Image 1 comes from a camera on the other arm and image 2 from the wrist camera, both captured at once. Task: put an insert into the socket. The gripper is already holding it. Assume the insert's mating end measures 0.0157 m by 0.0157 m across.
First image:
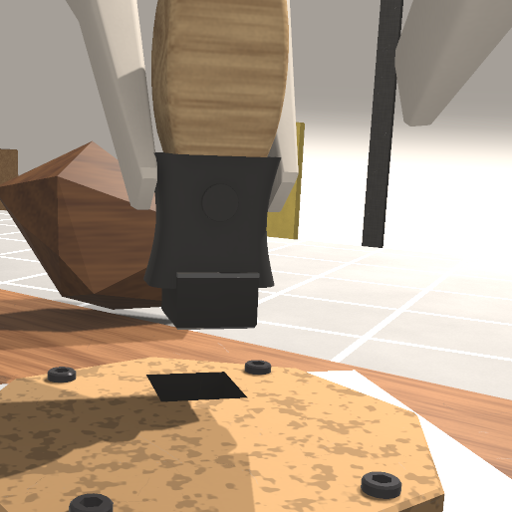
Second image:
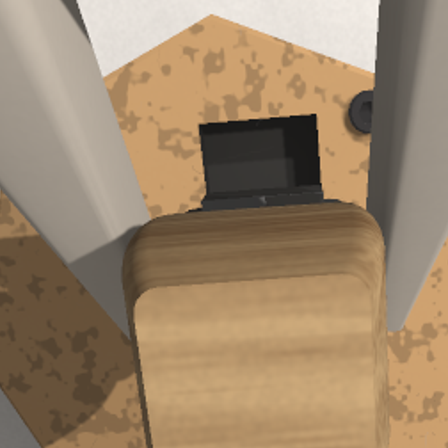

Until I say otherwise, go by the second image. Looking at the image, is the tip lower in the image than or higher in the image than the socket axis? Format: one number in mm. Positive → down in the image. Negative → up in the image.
7.1
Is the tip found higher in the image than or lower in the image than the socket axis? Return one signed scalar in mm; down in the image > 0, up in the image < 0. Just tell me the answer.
7.1
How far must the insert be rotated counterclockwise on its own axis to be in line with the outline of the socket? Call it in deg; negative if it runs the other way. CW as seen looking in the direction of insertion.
1
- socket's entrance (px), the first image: (195, 385)
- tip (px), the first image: (207, 320)
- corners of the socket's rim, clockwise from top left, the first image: (145, 374), (224, 371), (247, 397), (161, 401)
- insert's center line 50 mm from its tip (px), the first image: (217, 58)
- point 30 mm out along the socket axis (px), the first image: (200, 244)
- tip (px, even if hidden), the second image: (268, 246)
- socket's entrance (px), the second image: (263, 181)
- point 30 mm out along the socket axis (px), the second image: (260, 206)
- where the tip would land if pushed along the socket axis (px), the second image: (268, 229)
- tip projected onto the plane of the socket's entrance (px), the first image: (204, 396)
